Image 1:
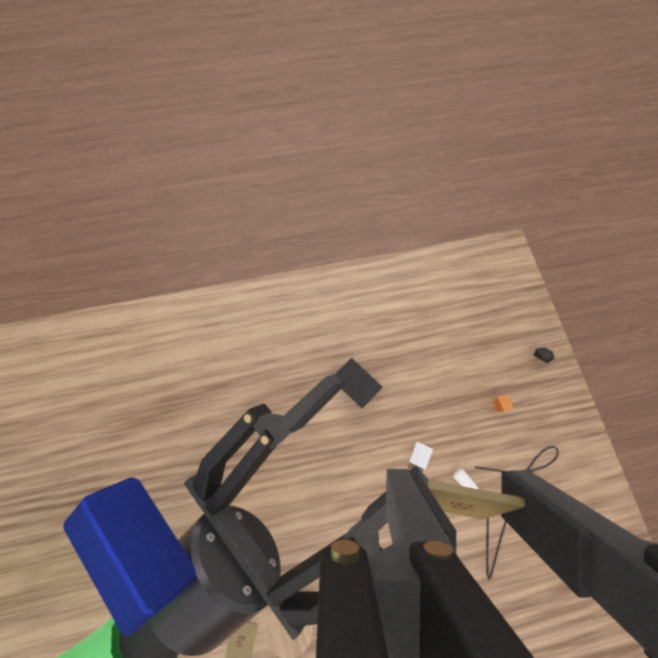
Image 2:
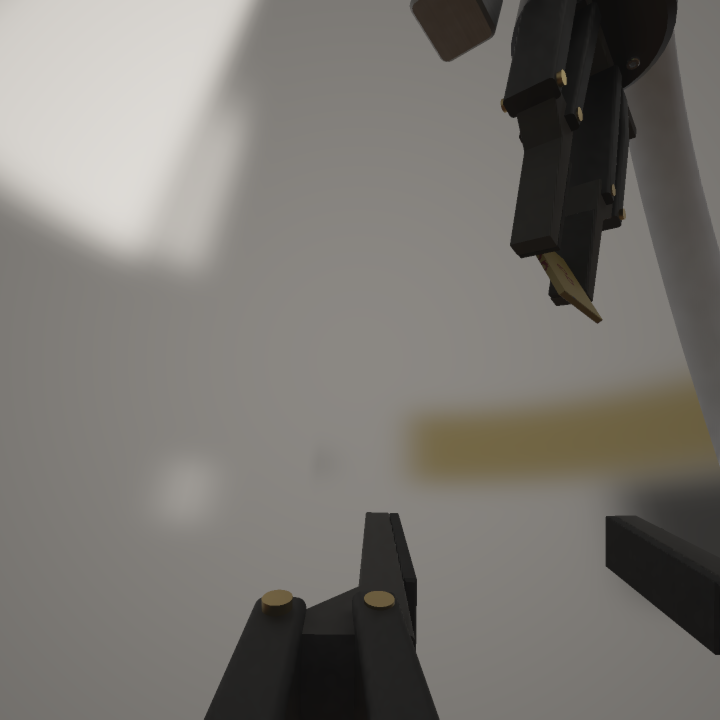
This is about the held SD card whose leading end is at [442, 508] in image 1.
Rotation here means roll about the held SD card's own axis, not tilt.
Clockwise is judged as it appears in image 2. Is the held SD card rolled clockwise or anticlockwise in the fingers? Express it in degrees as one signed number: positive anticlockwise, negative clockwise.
10
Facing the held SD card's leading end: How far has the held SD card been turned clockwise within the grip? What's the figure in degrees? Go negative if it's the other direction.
-10
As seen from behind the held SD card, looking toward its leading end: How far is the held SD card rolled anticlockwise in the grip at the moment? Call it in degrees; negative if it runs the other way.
-10
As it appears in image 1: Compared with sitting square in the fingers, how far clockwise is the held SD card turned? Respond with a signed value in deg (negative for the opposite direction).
10
